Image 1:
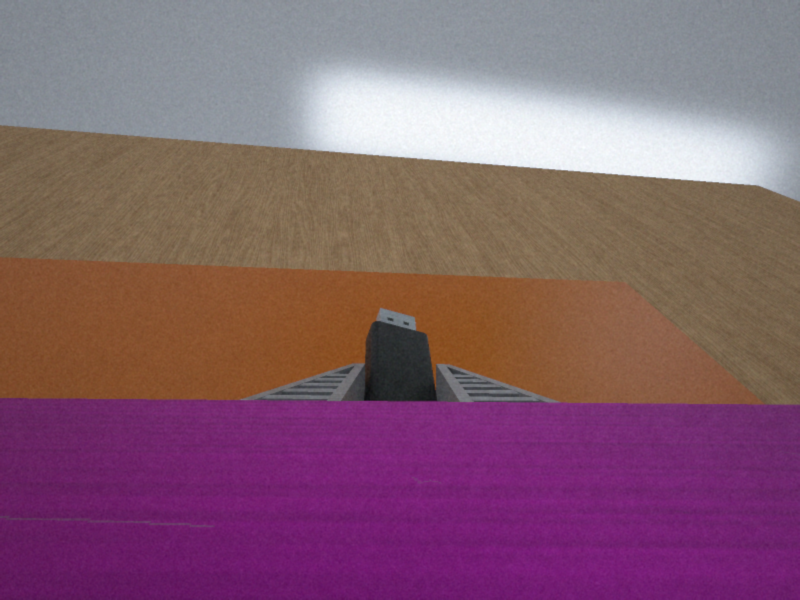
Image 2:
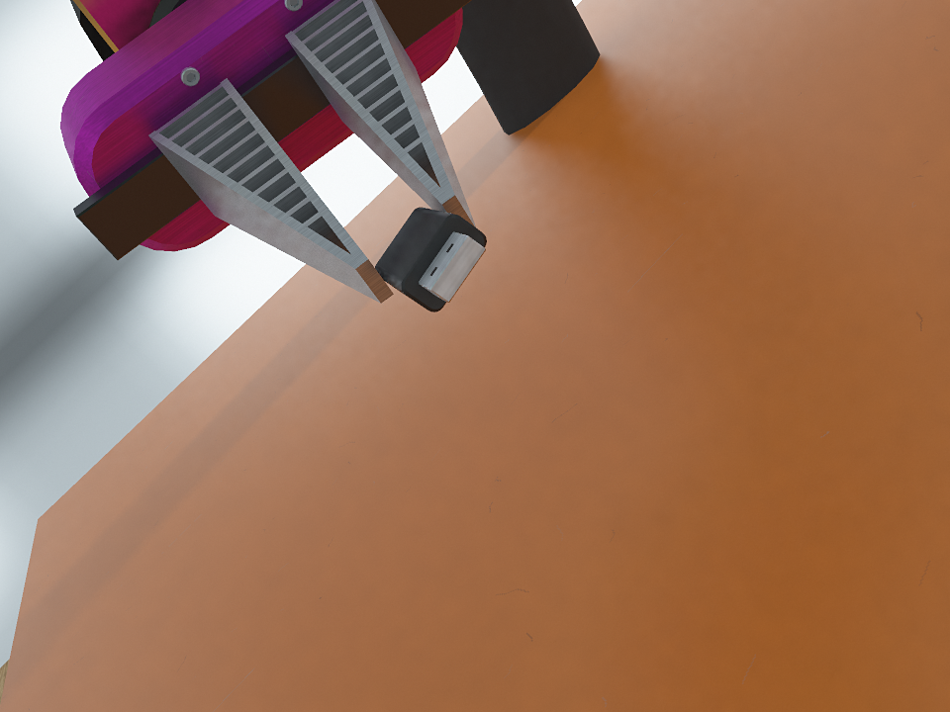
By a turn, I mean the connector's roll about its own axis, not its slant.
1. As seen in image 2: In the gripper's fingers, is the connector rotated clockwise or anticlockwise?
anticlockwise

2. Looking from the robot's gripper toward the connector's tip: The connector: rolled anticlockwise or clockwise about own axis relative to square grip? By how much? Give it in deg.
clockwise, 18 degrees
